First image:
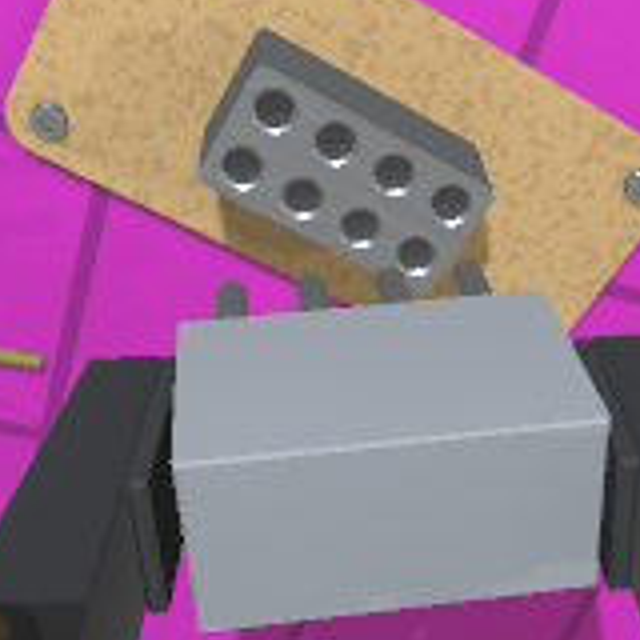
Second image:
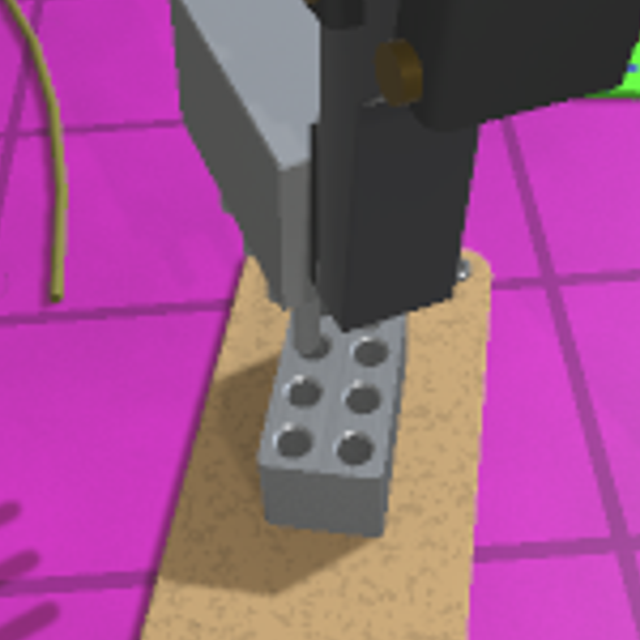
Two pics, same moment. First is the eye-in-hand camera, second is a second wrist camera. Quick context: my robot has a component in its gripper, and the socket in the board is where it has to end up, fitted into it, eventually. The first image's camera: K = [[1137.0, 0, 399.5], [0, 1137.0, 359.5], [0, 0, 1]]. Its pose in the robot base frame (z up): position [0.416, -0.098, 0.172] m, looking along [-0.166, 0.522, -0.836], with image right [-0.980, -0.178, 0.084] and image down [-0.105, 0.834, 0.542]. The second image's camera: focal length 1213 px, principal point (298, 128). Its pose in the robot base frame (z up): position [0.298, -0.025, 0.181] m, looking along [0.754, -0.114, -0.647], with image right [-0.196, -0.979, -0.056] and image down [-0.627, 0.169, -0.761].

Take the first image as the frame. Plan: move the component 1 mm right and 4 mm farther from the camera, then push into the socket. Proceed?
No. That move goes the wrong way. Tilt the component's back end 3° left, pivoting on its leading end. Turn it 33° clockwise, as seen from its back end. Shift the component 1 mm right and 4 mm closer to the camera. Then push it straight in.
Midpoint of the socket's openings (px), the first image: (348, 186)
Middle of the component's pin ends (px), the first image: (352, 317)
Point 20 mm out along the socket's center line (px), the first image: (356, 266)
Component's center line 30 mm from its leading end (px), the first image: (391, 495)
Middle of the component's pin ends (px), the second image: (297, 260)
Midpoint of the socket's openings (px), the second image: (337, 371)
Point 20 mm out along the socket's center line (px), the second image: (331, 271)
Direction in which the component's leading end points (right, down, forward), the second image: [0.01, 0.73, 0.68]
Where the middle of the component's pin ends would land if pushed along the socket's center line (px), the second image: (306, 377)
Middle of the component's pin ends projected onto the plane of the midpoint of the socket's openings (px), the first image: (343, 219)

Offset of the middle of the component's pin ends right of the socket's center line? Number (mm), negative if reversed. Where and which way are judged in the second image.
-4

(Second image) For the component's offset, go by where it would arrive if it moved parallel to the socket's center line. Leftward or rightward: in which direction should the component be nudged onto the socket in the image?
Rightward

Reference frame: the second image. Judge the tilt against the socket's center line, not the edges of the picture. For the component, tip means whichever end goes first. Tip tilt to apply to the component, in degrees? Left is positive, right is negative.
-3°

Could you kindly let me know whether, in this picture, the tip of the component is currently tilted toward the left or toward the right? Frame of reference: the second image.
The tip is tilted toward the left.
